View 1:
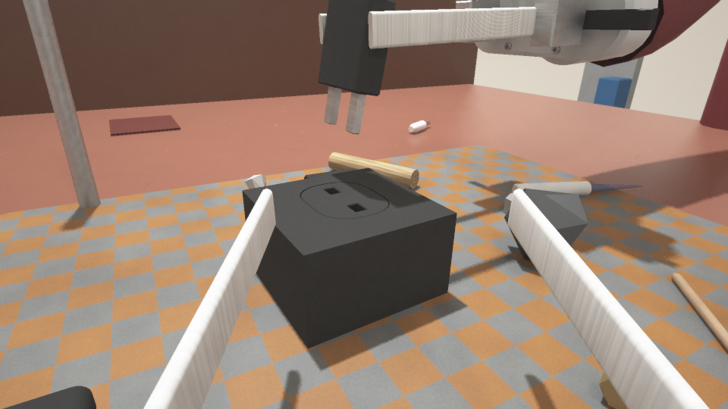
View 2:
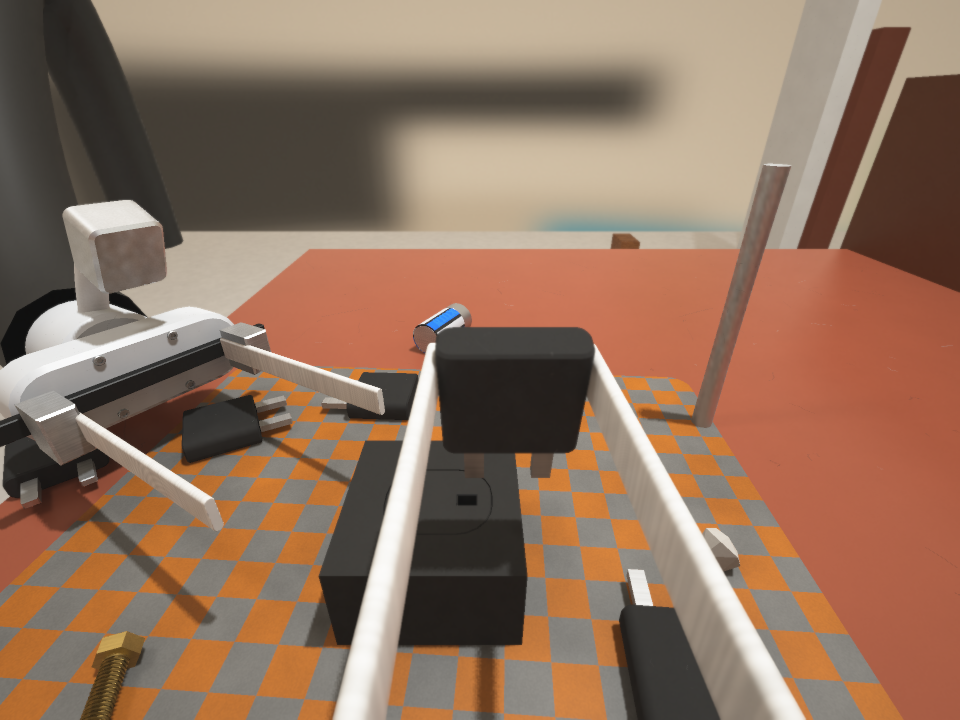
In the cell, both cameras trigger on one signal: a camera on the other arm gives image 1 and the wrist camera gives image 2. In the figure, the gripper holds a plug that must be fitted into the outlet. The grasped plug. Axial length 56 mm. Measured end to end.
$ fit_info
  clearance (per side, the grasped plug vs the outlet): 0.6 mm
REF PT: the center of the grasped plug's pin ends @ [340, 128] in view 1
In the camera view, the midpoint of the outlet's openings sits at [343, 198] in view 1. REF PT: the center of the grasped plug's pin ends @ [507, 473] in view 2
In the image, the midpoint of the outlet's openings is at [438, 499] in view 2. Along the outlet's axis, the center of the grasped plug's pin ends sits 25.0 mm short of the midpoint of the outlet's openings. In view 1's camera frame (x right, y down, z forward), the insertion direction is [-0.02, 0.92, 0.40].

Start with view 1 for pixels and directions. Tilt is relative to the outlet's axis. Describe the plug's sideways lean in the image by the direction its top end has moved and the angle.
Right, 9°
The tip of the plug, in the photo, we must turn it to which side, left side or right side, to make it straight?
right
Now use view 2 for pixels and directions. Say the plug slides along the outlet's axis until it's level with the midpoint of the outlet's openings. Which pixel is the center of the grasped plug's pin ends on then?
[505, 525]
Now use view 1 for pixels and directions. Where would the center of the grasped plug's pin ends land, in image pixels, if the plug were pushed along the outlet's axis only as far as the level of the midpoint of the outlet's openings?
[340, 177]
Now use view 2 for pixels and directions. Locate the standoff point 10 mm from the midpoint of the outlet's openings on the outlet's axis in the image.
[437, 480]
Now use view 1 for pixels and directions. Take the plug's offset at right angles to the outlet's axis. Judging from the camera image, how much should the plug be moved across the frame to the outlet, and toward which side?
1.3 mm toward the right
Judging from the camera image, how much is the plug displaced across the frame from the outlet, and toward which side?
1.3 mm toward the left
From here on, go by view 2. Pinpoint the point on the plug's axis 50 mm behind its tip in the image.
[513, 359]
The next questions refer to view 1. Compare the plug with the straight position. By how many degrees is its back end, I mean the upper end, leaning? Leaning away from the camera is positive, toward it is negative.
+5°
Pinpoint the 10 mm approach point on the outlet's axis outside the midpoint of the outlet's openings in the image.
[343, 177]
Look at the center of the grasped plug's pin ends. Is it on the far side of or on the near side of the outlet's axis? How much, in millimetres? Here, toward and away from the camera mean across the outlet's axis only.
Far side, 28.0 mm
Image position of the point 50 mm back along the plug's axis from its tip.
[358, 15]
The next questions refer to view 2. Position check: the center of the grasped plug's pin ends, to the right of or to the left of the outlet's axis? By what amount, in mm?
Right, 24.8 mm
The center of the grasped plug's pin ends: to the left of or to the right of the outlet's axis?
Right
